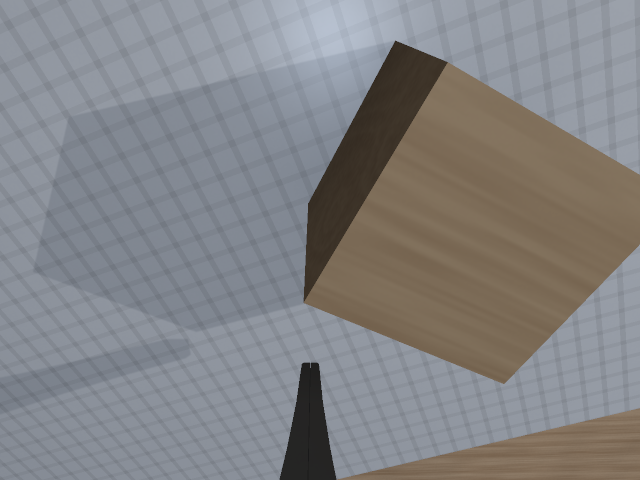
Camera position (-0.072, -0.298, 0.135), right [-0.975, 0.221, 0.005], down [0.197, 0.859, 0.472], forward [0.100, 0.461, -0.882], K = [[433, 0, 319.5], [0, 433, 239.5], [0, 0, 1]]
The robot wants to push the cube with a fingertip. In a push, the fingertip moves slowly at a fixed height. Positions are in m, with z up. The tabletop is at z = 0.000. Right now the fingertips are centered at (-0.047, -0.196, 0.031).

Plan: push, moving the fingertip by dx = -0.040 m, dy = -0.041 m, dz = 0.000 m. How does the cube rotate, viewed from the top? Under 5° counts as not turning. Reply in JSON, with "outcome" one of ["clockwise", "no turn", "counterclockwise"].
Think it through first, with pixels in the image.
The push goes from (310, 371) to (419, 239).
In the image, it goes mostly up.
The center of mass is at (446, 202).
The push's line passes through the center of mass.
Pushing up, through the center of mass, slides it with almost no turn.
Answer: {"outcome": "no turn"}

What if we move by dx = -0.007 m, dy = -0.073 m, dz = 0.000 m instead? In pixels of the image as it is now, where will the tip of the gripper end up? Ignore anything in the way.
(270, 154)

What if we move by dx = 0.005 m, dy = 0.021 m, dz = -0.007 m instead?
(310, 400)
